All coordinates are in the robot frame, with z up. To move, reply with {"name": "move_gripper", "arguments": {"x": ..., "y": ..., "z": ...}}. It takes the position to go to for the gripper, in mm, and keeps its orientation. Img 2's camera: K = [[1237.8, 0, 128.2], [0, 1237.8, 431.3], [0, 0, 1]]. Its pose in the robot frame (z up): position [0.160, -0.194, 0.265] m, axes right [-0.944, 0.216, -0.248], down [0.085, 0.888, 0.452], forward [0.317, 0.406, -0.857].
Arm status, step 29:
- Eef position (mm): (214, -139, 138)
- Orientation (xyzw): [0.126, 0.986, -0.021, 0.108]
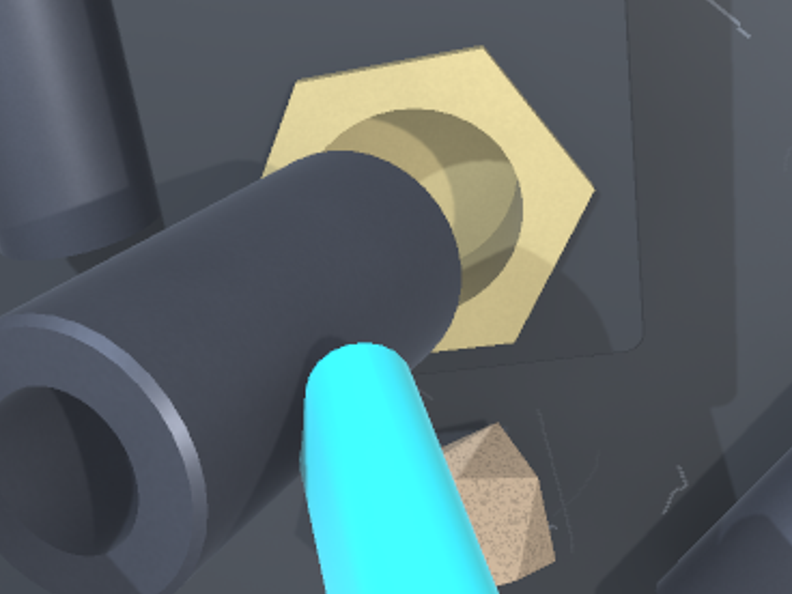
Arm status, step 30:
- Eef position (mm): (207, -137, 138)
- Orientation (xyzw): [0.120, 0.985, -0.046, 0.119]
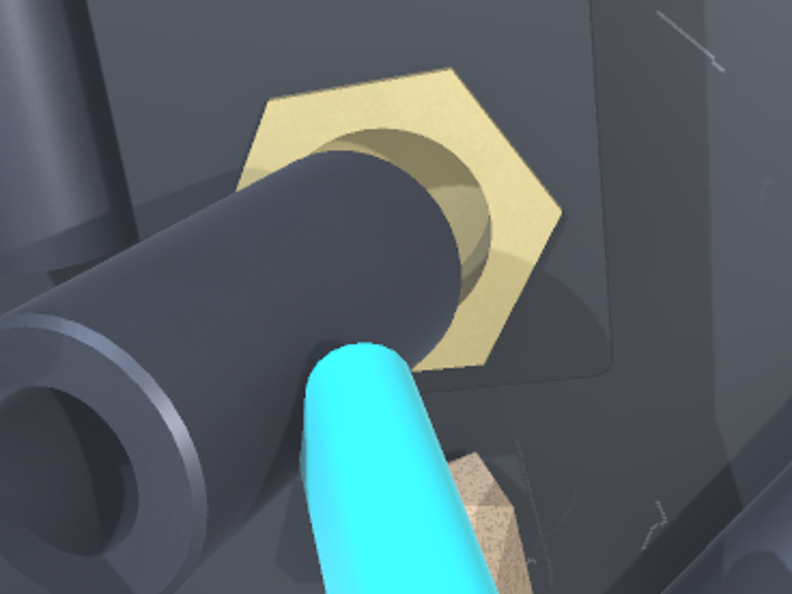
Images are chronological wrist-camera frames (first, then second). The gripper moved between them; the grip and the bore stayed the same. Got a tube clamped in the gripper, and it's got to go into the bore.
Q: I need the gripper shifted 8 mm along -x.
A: {"name": "move_gripper", "arguments": {"x": 199, "y": -137, "z": 138}}
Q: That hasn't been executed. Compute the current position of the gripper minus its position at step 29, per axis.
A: (-7, 2, 0)
